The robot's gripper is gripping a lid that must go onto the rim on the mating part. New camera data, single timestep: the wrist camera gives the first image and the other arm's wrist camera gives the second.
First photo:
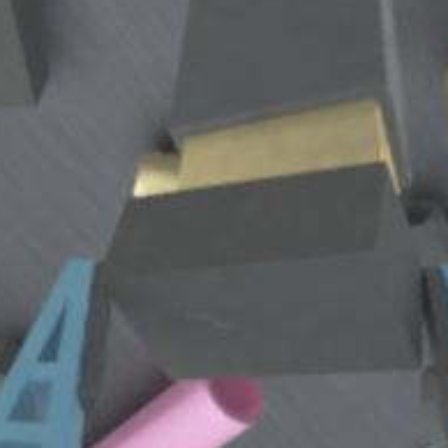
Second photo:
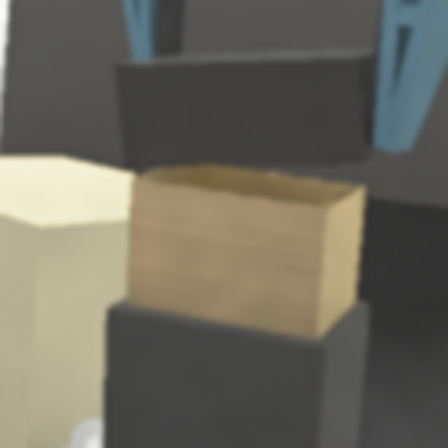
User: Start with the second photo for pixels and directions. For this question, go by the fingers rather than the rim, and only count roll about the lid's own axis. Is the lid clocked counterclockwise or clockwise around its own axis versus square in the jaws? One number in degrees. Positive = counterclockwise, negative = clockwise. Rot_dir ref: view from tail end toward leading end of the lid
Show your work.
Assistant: Across its leading end, its midline runs from [158, 154] to [381, 151]
Square in the fingers, that would run from [185, 147] to [360, 158]
So it's rolled about 23° counterclockwise
=> 23

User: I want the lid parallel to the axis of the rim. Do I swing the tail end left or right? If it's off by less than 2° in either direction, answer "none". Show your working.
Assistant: Leading end at [267, 152]
10 mm back along its center line: [262, 90]
If it were straight, that would be at [271, 90]
The difference has a component of 8.6 px left
At about 6.45 px/mm, that's 8.6 / 6.45 = 1.3 mm
Its tail end leans asin(1.3 / 10) = 7° that way, so its leading end points right
=> Right

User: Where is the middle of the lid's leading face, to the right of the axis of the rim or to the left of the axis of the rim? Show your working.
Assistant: Leading end at [267, 152], rim at [251, 182]
Gap along the axis ≈ 3.7 mm
Pushed straight on, it lands at [266, 175]
Its miss has a component of 14.5 px right
Scale that way ≈ 6.45 px/mm
Offset = 14.5 / 6.45 = 2.2 mm
=> Right

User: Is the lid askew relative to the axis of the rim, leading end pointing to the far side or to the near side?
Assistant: Near side

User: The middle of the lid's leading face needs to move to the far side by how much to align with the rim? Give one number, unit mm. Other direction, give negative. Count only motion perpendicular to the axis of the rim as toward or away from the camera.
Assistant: -5.7

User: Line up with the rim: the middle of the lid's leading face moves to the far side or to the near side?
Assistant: Near side

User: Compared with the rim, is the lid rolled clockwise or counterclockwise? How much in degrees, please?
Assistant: Counterclockwise, 3°
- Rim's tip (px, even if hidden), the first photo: [290, 247]
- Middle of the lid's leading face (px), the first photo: [278, 237]
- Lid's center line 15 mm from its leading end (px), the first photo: [259, 322]
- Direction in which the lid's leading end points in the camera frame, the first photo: [0.21, -0.76, 0.62]
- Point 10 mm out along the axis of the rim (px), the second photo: [255, 118]
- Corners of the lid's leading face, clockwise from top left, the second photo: [124, 166], [188, 143], [396, 140], [363, 164]
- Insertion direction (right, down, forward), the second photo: [-0.10, 0.97, 0.23]
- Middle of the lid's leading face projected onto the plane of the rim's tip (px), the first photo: [278, 219]

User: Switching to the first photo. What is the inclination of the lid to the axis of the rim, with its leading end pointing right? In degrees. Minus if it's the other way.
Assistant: 8

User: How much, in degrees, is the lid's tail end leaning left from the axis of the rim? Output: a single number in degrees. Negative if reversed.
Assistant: 8
